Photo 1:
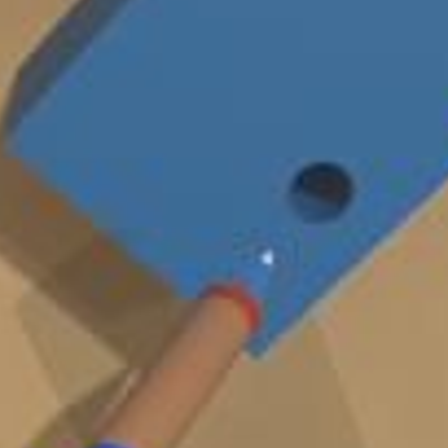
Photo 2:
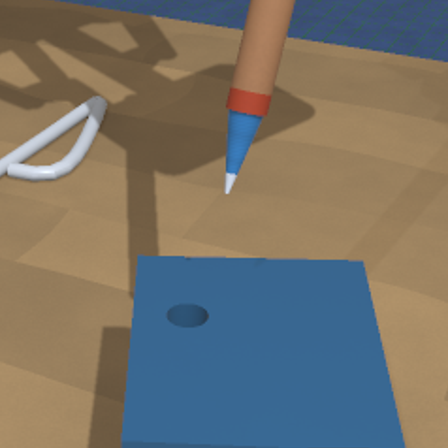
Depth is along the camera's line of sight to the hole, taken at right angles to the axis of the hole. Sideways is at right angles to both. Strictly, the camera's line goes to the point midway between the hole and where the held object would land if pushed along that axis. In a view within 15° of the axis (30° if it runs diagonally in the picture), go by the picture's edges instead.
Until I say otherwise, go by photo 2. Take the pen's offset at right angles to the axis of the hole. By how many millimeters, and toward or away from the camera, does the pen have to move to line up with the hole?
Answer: 5 mm toward the camera.
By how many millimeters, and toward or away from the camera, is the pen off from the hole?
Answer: 5 mm away from the camera.
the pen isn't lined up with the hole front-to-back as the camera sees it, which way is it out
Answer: back, away from the camera
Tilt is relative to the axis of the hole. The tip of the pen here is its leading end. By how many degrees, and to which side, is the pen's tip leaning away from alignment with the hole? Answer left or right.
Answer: 10 degrees, left
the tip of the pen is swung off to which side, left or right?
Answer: left
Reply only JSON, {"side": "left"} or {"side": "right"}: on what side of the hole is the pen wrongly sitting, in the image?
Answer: {"side": "right"}
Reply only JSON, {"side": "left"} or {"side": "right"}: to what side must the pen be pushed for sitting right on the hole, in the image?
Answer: {"side": "left"}
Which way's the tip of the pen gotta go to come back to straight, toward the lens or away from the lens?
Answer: Away
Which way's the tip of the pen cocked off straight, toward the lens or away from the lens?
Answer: Toward
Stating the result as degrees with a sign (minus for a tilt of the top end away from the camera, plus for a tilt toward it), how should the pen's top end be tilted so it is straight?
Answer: +19°
